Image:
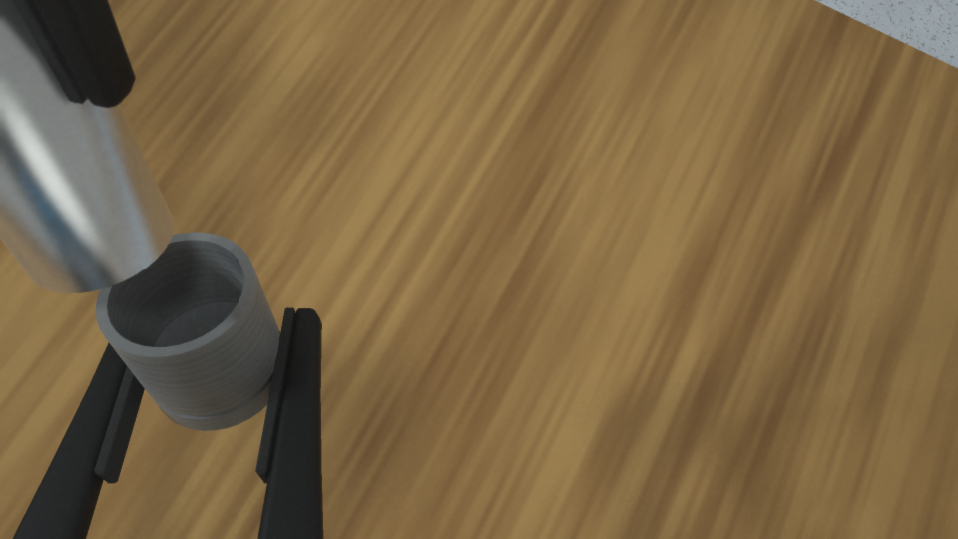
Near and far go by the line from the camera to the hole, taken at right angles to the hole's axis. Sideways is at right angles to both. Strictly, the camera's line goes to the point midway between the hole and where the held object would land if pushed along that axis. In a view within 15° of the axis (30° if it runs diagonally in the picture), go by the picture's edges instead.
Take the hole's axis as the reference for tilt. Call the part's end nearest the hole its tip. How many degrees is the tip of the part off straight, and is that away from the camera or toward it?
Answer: 6.2°, toward the camera

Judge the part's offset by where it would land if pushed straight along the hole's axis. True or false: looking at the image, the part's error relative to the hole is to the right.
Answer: False

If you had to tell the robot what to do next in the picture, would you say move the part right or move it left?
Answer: I'd say move it right.

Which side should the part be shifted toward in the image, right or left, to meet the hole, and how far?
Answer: Right, 4.9 mm
